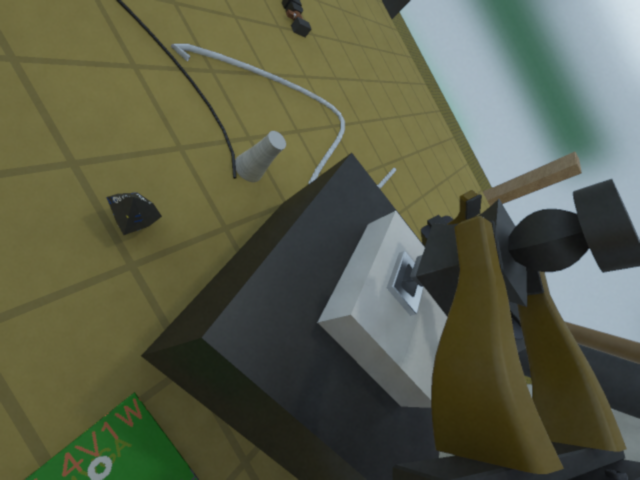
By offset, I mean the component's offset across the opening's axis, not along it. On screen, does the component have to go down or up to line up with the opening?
Down

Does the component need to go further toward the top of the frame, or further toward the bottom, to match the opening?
Further toward the bottom

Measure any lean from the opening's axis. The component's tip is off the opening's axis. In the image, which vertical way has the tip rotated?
Up

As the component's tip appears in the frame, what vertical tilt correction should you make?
Tip tilted down

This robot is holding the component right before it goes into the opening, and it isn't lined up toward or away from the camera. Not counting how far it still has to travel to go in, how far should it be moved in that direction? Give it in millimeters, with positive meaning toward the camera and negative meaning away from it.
+4.7 mm

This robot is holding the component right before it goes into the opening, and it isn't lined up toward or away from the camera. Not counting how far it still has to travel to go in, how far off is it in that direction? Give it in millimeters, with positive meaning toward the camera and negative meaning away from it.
-4.7 mm

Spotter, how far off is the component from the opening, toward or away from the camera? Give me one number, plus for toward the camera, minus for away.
-4.7 mm
